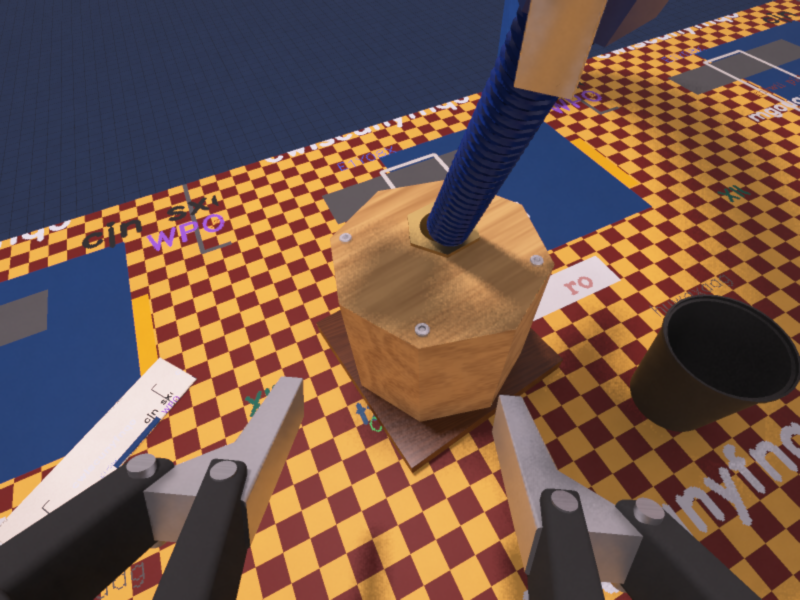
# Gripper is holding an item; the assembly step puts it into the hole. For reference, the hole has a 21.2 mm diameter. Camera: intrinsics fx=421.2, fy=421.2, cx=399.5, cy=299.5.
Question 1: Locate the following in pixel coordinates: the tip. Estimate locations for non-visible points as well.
(448, 227)
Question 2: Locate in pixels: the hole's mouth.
(442, 225)
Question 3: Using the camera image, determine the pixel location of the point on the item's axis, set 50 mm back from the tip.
(487, 153)
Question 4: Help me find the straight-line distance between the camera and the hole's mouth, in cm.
19.7 cm
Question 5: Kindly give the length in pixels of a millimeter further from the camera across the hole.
1.5
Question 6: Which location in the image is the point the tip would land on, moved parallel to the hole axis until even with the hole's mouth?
(447, 234)
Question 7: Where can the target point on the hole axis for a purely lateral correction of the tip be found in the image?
(442, 219)
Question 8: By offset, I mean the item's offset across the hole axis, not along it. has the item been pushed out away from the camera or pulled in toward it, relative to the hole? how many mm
pulled in toward the camera, 5.1 mm
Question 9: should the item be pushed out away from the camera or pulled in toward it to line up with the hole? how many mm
pushed out away from the camera, 5.1 mm
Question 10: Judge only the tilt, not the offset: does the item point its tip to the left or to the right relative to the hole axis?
Left
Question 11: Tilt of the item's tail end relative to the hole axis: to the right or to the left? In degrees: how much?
Right, 13 deg
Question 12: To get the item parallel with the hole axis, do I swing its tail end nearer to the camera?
No
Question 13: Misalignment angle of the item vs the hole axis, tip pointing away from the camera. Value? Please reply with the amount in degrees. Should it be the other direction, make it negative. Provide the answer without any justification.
15
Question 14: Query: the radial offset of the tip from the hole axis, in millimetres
5.6 mm
